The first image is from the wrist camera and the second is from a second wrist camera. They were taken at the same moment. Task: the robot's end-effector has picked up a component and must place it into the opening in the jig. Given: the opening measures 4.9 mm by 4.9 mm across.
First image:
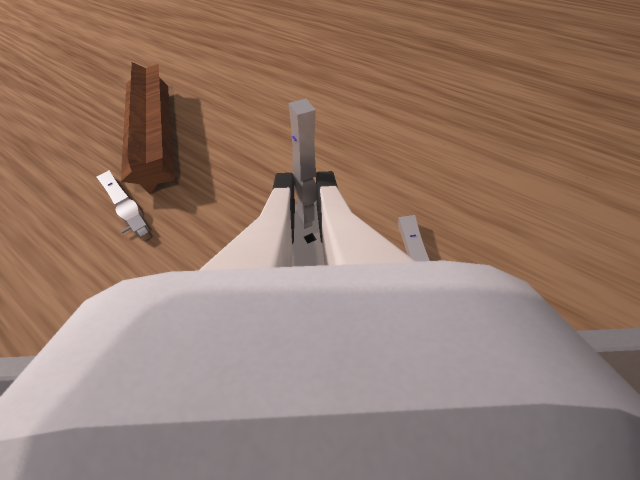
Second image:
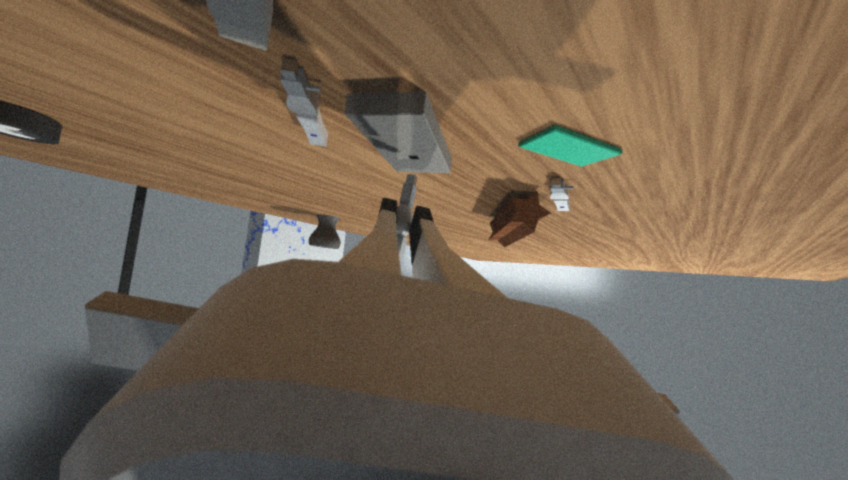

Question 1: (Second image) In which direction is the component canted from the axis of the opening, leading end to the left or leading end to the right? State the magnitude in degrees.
right, 6°
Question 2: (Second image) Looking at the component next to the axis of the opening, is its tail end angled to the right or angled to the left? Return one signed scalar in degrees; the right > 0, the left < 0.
-6
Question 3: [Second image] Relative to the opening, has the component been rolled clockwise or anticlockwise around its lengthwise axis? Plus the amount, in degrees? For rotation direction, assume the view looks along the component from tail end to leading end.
Hard to tell from this view: somewhere between 11° clockwise and 22° anticlockwise. A closer look or another angle would help.
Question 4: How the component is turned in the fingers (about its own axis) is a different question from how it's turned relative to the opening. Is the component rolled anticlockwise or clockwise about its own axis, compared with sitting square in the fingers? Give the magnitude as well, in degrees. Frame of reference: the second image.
Hard to tell from this view: probably between 8° anticlockwise and 41° anticlockwise. I'd look again from closer, or from another side.
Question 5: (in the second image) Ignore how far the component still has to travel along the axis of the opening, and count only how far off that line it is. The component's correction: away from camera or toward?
Toward the camera.
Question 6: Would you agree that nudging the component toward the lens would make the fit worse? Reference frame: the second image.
No
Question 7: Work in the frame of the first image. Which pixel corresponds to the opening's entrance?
(310, 238)
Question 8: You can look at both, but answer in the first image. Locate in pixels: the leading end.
(306, 224)
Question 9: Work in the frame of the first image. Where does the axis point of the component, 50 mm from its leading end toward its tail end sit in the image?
(303, 142)
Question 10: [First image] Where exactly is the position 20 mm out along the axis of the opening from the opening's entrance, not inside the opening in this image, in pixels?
(305, 212)
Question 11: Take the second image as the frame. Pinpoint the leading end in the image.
(412, 175)
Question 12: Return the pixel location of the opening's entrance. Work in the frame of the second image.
(413, 157)
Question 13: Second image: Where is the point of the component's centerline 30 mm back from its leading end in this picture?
(400, 229)
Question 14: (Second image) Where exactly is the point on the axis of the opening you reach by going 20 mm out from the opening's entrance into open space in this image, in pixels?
(409, 193)
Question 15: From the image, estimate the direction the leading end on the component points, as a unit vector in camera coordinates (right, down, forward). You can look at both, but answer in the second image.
[0.21, -0.98, 0.06]
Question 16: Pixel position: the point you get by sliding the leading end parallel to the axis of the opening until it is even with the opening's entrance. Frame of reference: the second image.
(414, 158)
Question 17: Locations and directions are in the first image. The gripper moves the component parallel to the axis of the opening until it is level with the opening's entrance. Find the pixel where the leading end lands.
(308, 236)
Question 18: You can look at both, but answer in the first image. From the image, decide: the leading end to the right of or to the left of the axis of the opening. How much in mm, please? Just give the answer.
0 mm
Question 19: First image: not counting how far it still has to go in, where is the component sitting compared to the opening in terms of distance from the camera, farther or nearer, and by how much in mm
farther, 1 mm
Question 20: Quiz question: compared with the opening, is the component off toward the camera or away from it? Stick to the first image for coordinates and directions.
Away from it
